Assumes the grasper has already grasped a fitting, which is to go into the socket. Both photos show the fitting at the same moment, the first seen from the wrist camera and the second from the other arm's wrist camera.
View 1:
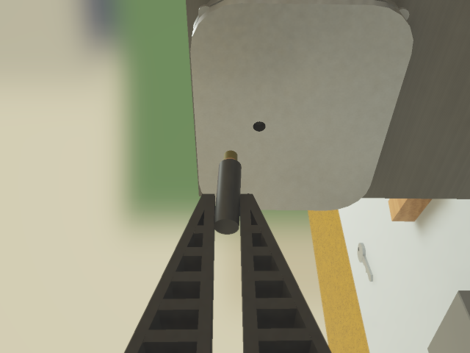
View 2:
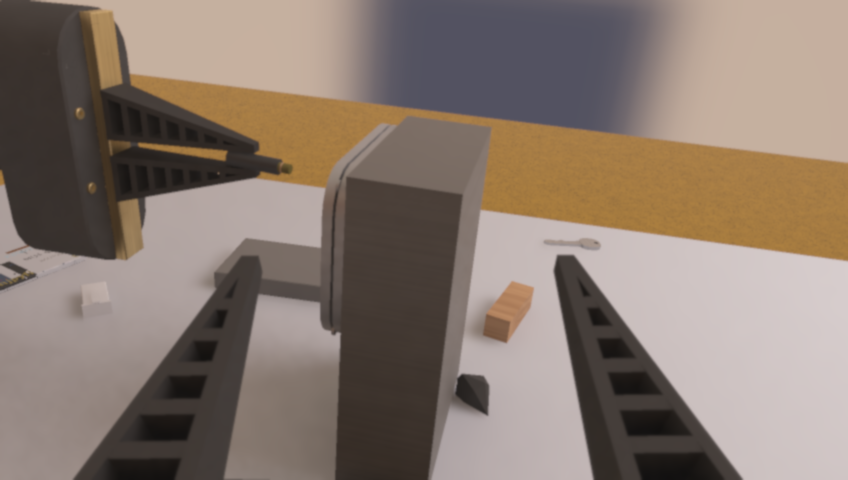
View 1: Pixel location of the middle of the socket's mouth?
(259, 126)
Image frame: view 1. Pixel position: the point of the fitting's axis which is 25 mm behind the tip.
(227, 214)
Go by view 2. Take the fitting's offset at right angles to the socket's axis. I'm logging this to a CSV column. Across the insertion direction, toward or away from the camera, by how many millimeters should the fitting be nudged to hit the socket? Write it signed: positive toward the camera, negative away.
-13.6
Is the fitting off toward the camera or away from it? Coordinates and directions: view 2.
toward
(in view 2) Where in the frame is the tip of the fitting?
(290, 169)
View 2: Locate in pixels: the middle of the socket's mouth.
(358, 194)
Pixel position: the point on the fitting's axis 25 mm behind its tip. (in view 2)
(239, 159)
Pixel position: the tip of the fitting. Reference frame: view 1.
(230, 155)
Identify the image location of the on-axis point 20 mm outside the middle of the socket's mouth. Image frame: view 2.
(316, 187)
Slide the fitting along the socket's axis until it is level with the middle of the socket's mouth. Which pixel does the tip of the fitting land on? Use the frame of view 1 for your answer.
(231, 104)
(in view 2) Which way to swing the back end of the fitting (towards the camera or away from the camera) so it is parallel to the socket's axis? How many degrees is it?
towards, 1.4 degrees
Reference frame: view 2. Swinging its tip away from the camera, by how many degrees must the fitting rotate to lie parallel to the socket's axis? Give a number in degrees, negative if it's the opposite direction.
1.4
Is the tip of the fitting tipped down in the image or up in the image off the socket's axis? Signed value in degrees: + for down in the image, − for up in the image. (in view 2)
2.5
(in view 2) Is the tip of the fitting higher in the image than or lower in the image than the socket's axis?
higher
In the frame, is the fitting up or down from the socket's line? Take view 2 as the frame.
It's up from the line in the frame.
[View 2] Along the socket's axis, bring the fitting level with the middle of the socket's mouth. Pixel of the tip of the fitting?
(352, 178)
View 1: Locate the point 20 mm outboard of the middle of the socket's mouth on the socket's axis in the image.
(261, 161)
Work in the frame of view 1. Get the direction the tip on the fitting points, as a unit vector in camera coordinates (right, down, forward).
[0.03, -0.74, 0.68]
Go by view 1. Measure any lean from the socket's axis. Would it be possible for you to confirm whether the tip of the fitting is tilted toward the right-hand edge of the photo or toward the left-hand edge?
It is tilted toward the right-hand edge.
